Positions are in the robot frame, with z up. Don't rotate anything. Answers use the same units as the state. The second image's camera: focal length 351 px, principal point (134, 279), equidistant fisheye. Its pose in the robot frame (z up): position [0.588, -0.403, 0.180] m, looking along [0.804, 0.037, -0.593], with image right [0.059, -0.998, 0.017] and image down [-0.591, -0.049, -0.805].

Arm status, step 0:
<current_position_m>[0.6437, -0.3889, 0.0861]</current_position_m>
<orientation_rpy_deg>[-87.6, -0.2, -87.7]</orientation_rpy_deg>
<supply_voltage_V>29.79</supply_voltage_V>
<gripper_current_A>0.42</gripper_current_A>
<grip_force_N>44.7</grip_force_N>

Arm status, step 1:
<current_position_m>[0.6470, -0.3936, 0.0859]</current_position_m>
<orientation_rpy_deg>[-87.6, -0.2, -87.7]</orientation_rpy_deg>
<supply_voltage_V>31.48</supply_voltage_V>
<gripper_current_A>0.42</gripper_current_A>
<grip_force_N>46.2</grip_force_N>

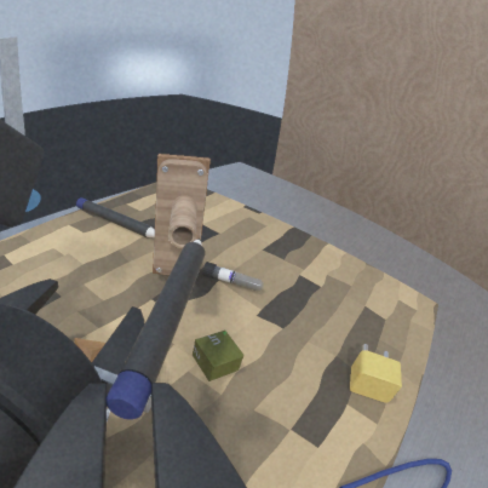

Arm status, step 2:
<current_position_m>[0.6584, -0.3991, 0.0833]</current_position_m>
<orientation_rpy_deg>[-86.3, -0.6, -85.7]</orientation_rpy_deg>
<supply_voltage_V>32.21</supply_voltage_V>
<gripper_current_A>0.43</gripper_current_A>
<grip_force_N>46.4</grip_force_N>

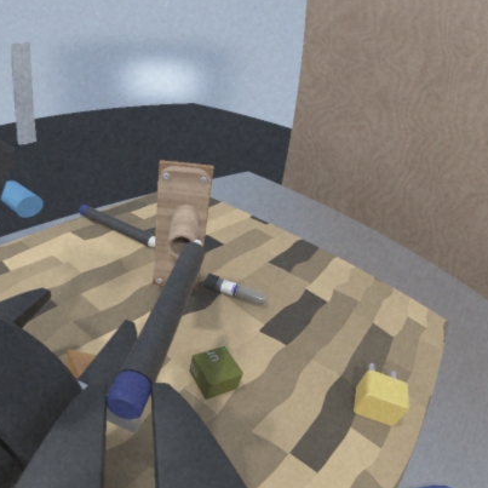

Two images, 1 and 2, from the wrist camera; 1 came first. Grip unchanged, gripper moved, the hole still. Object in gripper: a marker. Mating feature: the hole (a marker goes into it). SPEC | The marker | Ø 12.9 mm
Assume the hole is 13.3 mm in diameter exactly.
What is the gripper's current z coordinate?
0.0833
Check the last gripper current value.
0.43 A
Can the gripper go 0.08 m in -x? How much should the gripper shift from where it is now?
[-0.0800, 0.0000, 0.0000]
